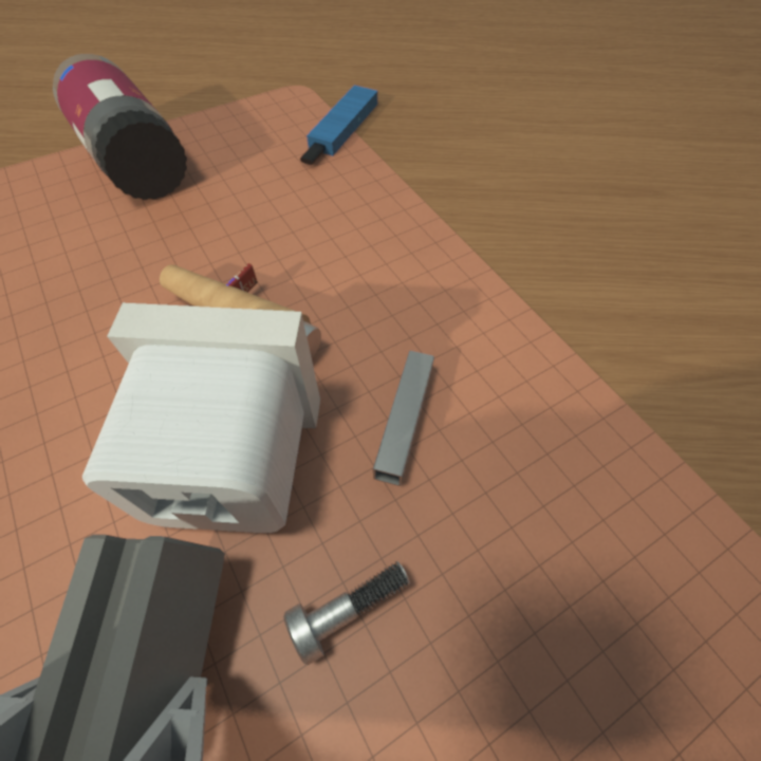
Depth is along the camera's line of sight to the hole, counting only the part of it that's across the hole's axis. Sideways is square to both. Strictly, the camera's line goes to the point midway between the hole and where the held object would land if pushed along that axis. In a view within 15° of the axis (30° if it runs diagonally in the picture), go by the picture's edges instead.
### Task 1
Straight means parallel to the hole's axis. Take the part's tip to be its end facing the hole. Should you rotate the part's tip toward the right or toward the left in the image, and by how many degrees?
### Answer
Toward the right, 2°
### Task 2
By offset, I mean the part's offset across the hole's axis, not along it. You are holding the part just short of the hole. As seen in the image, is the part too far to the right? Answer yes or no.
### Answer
No
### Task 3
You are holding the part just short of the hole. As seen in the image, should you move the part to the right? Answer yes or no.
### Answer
Yes
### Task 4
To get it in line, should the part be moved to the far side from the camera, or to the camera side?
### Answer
To the camera side, 2.6 mm.
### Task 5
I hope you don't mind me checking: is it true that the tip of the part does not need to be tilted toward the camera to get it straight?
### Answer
Yes
